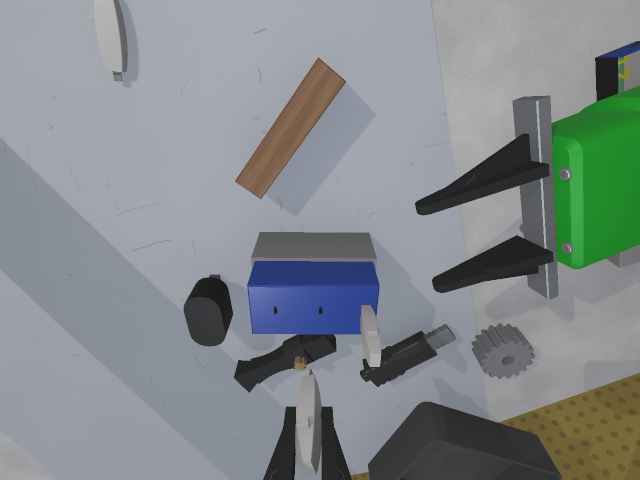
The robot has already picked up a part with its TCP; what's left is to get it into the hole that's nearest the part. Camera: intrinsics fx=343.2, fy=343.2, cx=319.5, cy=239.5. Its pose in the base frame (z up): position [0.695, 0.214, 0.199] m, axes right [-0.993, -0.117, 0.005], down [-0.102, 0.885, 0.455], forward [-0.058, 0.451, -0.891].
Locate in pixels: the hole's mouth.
(320, 310)
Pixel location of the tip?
(311, 372)
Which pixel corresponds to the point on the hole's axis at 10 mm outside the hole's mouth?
(320, 323)
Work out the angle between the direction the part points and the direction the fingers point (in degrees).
1.3 deg
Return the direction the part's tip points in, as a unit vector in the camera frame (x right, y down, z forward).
[0.02, -0.45, 0.89]
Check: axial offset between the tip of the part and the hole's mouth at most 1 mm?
no
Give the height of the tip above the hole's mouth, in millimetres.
40 mm
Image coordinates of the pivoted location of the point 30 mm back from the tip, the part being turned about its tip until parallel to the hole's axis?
(310, 443)
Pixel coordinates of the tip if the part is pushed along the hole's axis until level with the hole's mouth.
(312, 310)
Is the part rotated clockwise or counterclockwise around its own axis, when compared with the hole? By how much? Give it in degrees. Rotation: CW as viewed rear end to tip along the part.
Hard to tell from this view: probably between 16.0 deg clockwise and 20.0 deg counterclockwise. I'd look again from closer, or from another side.
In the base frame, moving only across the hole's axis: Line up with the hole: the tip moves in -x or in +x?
-x
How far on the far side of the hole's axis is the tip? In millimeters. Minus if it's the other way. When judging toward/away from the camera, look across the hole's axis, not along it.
0
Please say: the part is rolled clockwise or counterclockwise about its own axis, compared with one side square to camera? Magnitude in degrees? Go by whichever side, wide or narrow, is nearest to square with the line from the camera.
Unclear from this view: somewhere between 2.0 deg counterclockwise and 39.0 deg counterclockwise. I'd look again from closer, or from another side.
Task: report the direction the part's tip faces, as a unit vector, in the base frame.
[-0.02, 0.00, -1.00]
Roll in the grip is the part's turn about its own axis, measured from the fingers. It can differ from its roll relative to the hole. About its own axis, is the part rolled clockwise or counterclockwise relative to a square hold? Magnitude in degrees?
Can't tell exactly from this view: somewhere between 6.0 deg counterclockwise and 43.0 deg counterclockwise. A closer look or another angle would help.
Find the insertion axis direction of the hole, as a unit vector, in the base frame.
[0.00, 0.00, -1.00]
